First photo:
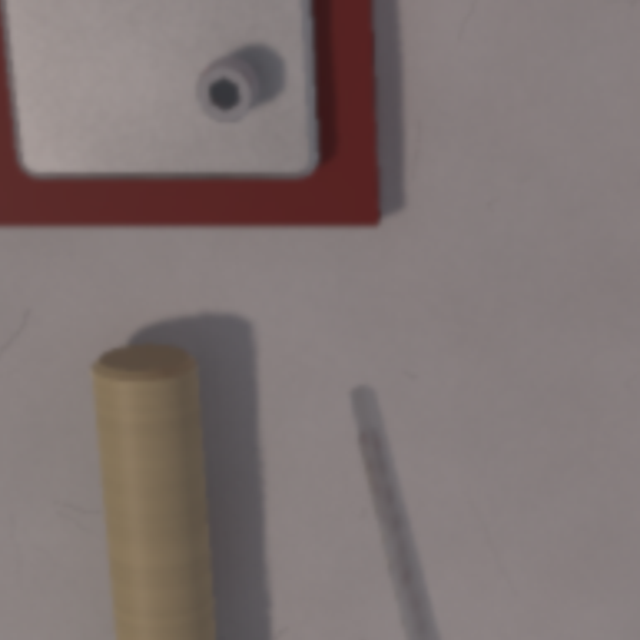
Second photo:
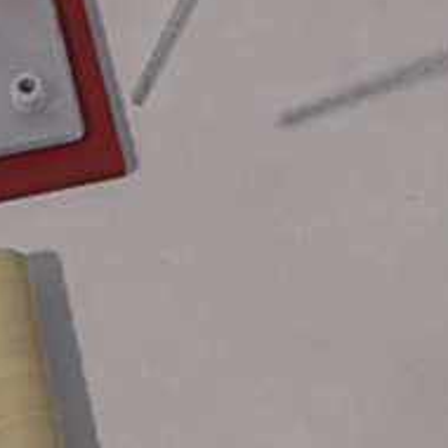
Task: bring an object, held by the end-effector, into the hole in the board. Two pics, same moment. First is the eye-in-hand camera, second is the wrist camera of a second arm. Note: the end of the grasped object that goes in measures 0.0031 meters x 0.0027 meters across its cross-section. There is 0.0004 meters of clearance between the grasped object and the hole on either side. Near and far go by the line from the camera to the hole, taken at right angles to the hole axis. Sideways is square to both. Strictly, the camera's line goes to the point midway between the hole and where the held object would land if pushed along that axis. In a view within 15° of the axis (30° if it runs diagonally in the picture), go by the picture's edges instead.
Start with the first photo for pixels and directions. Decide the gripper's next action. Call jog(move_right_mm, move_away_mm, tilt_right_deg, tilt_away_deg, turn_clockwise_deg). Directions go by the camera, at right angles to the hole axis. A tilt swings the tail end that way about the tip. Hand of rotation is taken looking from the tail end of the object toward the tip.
jog(-26.4, -16.2, -14, -3, 0)
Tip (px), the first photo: (362, 396)
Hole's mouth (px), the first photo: (224, 94)
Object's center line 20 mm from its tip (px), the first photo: (385, 487)
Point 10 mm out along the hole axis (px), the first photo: (212, 112)
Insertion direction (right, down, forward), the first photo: [0.00, -0.45, 0.90]
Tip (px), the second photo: (138, 99)
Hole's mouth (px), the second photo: (27, 86)
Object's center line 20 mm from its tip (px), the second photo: (164, 49)
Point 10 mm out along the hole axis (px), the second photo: (24, 58)
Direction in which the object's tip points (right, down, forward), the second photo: [-0.21, 0.54, 0.82]
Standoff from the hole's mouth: 29.9 mm
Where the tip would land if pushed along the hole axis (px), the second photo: (139, 181)
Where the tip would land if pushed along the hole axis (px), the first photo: (382, 314)
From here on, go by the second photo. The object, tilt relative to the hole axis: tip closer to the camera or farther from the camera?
Farther
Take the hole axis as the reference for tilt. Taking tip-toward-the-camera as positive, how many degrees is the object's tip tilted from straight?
-7 degrees
